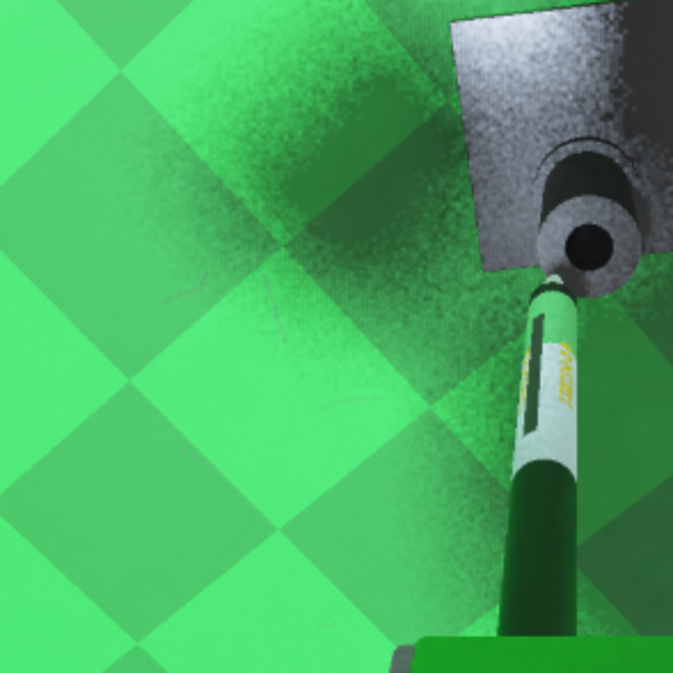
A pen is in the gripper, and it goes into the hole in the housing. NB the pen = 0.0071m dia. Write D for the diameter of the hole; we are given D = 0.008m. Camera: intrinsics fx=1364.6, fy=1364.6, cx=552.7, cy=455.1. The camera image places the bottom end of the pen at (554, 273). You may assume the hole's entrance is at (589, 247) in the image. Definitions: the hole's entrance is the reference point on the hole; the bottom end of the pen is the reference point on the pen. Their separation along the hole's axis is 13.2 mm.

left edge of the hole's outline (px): (564, 247)
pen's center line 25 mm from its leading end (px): (551, 329)
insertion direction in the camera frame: [0.02, -0.37, 0.93]
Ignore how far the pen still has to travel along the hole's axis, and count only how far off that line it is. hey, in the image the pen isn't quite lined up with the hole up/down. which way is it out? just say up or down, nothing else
down
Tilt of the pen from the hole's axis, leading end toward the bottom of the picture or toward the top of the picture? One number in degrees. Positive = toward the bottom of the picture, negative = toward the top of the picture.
-4
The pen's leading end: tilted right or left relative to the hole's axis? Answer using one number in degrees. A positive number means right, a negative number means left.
0
